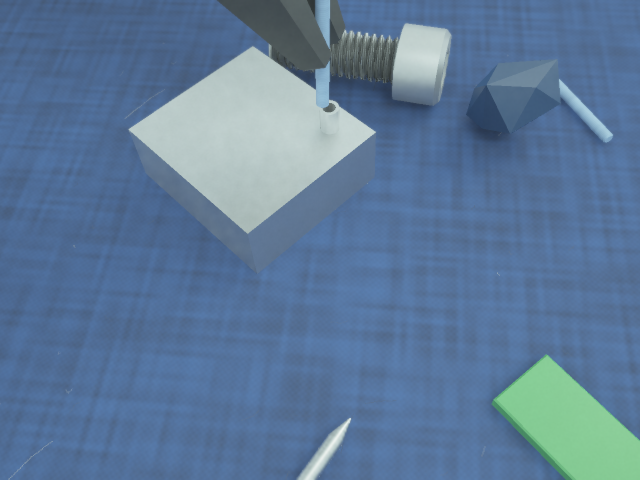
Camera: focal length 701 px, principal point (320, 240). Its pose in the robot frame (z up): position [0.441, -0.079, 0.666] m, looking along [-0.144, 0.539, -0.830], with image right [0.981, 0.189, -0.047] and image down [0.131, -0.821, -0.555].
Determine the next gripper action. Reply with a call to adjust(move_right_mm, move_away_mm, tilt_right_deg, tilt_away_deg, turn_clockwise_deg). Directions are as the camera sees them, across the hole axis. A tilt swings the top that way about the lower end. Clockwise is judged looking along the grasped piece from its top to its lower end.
adjust(2.2, 6.4, -3, -5, 0)
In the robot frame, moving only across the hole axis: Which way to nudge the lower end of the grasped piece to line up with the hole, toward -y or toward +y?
+y
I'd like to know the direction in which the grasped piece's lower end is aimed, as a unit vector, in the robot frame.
[-0.02, -0.10, -0.99]
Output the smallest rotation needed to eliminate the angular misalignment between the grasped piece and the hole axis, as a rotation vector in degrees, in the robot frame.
[6, -1, 0]
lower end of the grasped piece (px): (322, 104)
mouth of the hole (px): (329, 107)
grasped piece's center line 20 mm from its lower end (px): (322, 55)
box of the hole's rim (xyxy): [322, 102, 335, 112]
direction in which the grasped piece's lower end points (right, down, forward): [0.00, 0.63, 0.77]
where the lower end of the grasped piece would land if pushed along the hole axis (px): (323, 121)
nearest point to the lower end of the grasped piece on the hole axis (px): (328, 90)
